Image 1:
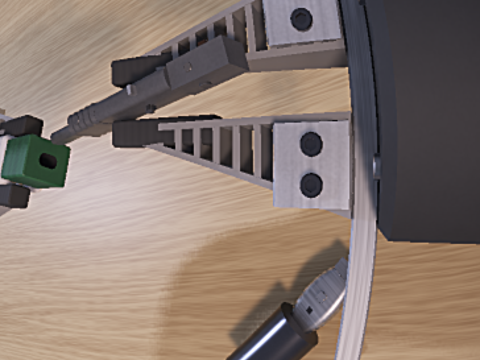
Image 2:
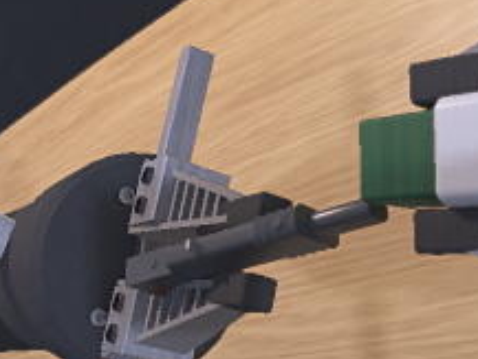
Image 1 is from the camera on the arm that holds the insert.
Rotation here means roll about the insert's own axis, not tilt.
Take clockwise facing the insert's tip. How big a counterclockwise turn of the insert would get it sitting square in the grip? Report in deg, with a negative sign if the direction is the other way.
0

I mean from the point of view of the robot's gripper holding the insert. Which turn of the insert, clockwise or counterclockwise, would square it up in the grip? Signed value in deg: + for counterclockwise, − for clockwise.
0
